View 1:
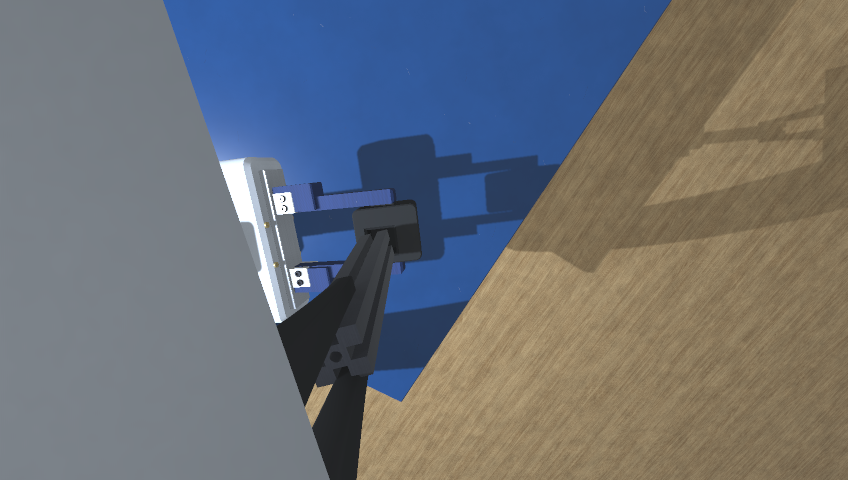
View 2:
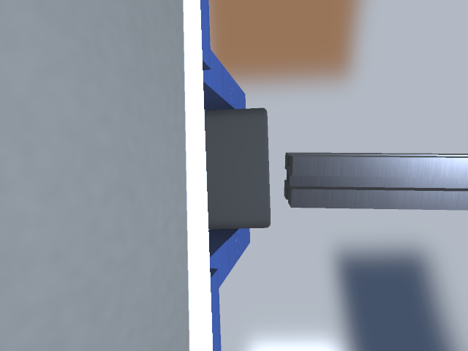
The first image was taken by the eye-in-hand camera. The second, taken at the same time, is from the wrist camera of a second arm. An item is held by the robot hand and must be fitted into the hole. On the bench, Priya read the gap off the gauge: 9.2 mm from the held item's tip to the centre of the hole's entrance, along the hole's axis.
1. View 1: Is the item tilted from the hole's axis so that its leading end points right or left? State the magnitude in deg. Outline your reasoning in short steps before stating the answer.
Leading end at (377, 245)
50 mm back along its center line: (368, 269)
If it were straight, that would be at (367, 266)
The difference has a component of 0.6 px right
At about 1.72 px/mm, that's 0.6 / 1.72 = 0.3 mm
Its tail end leans asin(0.3 / 50) = 0° that way
Answer: 0 degrees
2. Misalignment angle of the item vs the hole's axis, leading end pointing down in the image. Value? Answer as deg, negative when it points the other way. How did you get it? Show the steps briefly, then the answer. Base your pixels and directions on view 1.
Leading end at (377, 245)
50 mm back along its center line: (368, 269)
If it were straight, that would be at (367, 266)
The difference has a component of 3.5 px down in the image
At about 1.63 px/mm, that's 3.5 / 1.63 = 2.1 mm
Its tail end leans asin(2.1 / 50) = 2° that way, so its leading end points up in the image
Answer: -2
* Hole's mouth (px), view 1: (381, 242)
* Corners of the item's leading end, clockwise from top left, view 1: (360, 236), (387, 229), (394, 254), (368, 260)
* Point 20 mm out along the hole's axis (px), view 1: (378, 248)
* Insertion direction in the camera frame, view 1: [-0.03, -0.23, 0.97]
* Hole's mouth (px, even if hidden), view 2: (265, 178)
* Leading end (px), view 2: (288, 178)
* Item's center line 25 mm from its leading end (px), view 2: (348, 178)
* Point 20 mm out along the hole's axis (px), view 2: (312, 177)
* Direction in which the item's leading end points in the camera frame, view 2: [-1.00, -0.01, 0.04]
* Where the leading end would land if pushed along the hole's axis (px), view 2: (266, 178)
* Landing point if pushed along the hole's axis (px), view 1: (379, 242)
